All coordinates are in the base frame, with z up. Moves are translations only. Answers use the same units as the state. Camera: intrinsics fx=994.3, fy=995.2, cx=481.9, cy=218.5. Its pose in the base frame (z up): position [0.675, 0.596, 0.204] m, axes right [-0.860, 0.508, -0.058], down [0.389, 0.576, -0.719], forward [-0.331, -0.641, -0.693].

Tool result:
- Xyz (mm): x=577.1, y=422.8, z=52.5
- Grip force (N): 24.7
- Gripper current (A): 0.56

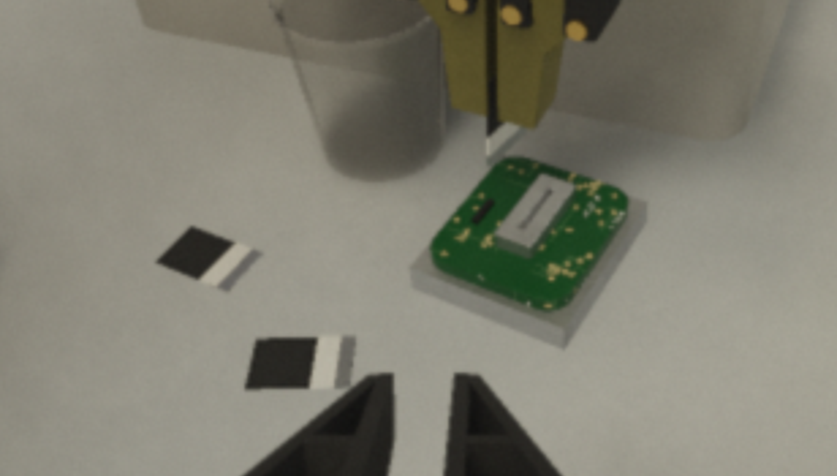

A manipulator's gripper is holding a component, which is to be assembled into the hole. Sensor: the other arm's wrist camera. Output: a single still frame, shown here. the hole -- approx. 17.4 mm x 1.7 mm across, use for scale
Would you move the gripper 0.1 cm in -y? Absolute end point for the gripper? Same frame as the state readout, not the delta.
x=577.1, y=421.8, z=52.5
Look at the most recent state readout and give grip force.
24.7 N
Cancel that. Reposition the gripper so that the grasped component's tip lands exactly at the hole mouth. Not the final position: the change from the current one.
x=-4.0, y=7.6, z=-17.0
